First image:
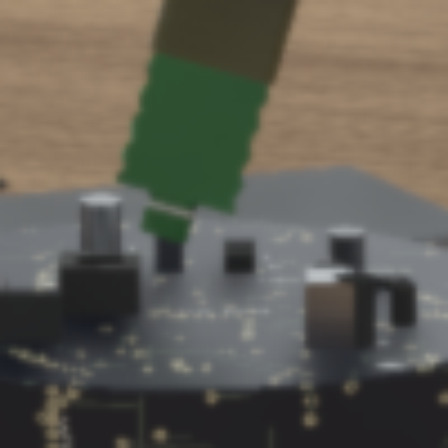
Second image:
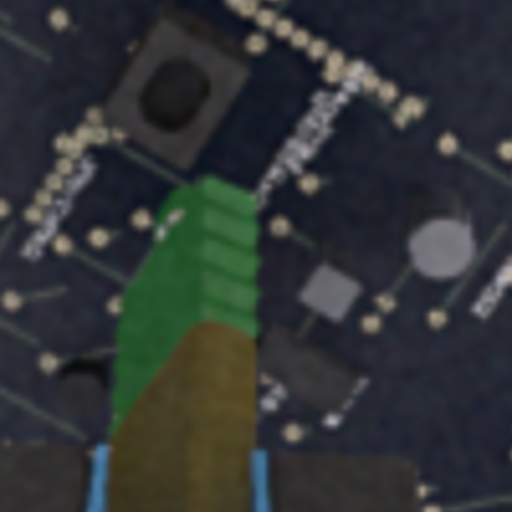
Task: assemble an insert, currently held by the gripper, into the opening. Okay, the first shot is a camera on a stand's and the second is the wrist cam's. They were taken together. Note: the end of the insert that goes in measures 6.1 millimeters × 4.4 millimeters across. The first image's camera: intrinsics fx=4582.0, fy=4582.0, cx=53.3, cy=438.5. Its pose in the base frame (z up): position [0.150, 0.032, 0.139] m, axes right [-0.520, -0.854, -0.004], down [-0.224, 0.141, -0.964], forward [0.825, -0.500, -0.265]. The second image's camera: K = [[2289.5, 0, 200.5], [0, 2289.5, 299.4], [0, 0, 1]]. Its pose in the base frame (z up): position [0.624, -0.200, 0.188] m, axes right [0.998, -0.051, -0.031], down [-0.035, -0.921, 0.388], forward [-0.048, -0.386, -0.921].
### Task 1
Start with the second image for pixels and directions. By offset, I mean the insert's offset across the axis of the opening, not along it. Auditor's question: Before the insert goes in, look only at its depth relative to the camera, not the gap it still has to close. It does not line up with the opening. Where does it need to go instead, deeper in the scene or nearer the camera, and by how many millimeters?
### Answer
Nearer the camera, 9.3 mm
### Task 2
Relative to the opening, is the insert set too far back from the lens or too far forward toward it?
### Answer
Too far back from the lens, 9.3 mm.
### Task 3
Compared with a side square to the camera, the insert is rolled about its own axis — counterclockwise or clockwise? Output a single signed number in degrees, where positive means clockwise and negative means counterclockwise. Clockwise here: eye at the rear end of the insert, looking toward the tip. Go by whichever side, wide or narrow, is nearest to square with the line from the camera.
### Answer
26
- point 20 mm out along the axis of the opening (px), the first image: (99, 98)
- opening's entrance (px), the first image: (100, 259)
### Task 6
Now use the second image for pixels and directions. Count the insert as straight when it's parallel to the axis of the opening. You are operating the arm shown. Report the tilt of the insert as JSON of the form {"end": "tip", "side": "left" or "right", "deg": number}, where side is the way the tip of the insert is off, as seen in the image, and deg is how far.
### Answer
{"end": "tip", "side": "left", "deg": 3}
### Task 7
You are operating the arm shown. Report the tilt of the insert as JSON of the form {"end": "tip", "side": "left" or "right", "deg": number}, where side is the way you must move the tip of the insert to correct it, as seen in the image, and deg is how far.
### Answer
{"end": "tip", "side": "right", "deg": 3}
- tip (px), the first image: (162, 236)
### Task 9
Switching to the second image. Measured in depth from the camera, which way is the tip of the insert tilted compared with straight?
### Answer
Toward the camera
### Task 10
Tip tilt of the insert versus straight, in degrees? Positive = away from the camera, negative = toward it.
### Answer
-19°
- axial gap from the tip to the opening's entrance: 1.6 mm
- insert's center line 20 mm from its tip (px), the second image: (181, 382)
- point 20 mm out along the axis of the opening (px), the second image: (162, 180)
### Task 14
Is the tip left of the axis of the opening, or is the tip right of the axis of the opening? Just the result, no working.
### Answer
right
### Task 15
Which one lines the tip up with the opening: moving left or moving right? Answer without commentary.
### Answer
left
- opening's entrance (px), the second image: (174, 95)
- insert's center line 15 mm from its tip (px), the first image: (196, 119)
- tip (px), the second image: (188, 213)
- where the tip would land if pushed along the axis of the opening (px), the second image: (189, 206)
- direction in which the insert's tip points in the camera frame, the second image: [0.02, -0.66, 0.75]
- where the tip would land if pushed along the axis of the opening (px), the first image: (162, 249)
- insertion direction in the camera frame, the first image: [0.00, 0.96, 0.26]
